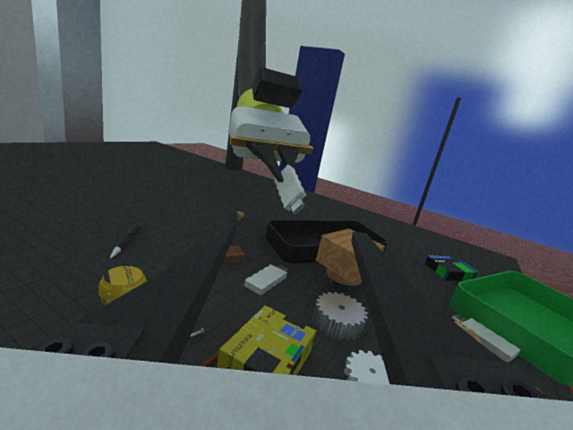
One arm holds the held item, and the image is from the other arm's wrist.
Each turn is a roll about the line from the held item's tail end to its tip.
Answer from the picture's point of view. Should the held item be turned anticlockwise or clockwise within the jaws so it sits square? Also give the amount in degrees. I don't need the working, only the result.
anticlockwise, 29°

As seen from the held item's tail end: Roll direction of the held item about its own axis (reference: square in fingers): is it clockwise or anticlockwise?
anticlockwise
